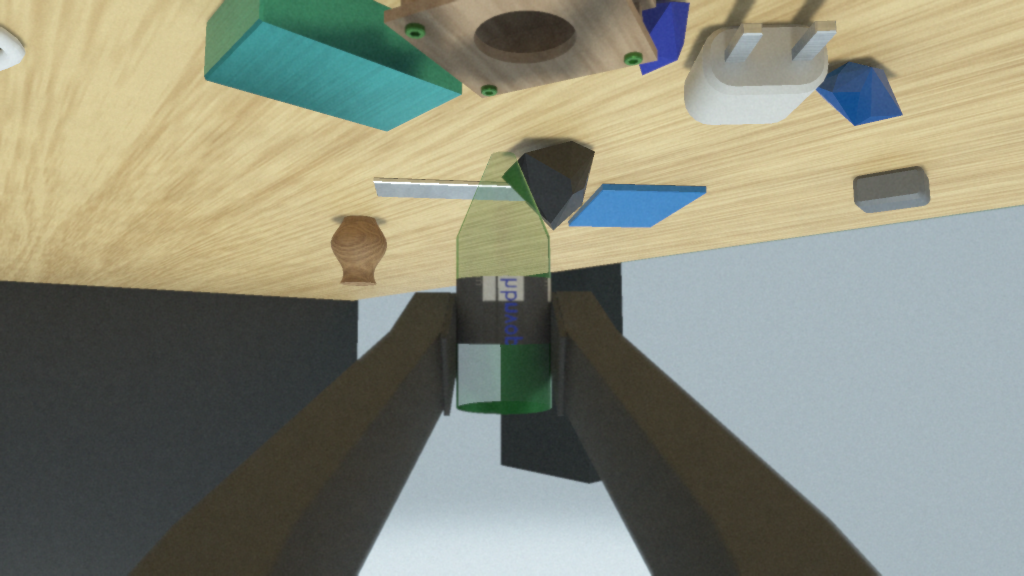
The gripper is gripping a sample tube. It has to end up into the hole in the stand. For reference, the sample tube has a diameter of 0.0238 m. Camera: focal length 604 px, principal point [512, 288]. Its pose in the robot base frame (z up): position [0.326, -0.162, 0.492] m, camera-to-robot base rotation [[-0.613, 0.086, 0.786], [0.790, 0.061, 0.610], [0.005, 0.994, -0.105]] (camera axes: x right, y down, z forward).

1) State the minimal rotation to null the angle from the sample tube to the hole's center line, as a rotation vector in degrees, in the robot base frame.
[2, -2, 0]

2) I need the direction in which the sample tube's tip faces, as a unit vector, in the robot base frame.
[-0.04, -0.03, -1.00]

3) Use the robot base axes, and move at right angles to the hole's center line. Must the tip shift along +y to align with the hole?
Yes

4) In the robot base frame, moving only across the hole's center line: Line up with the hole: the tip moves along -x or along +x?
-x

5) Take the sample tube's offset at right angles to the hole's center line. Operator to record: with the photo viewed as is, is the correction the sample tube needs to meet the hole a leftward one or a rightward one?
Rightward

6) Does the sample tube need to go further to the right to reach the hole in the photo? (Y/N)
Y

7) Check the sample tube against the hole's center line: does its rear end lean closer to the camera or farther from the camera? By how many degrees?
Farther, 3°
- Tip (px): [502, 154]
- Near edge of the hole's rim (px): [526, 10]
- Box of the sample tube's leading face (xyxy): [491, 151, 514, 157]
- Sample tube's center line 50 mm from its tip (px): [503, 350]
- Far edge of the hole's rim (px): [524, 63]
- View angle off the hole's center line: 62°
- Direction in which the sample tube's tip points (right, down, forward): [0.00, -1.00, 0.06]
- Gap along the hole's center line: 3.1 cm
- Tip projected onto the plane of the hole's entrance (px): [502, 39]
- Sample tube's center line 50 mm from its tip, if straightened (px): [503, 350]
